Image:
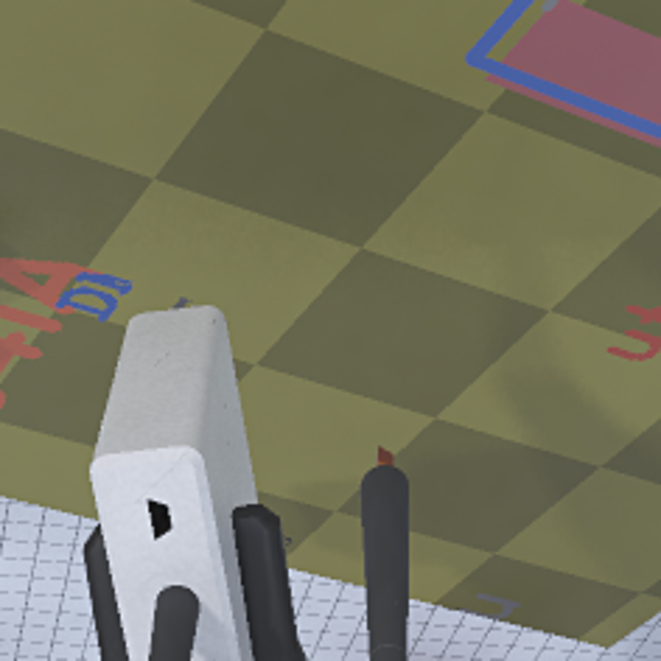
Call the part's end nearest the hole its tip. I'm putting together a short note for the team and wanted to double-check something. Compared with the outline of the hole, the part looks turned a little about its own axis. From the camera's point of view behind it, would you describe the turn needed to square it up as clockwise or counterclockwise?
Counterclockwise

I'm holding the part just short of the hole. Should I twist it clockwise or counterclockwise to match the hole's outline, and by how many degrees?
Counterclockwise, 12 degrees.

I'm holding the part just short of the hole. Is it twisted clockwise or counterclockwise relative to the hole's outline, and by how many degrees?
Clockwise, 12 degrees.

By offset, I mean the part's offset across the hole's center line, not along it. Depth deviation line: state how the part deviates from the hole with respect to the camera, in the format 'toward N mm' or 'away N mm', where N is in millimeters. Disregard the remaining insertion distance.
toward 14.4 mm

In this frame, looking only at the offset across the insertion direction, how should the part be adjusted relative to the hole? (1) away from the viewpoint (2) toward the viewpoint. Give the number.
1

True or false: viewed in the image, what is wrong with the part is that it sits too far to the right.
True

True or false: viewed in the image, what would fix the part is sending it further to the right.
False

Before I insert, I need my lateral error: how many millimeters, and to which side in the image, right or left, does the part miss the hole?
24.3 mm, right
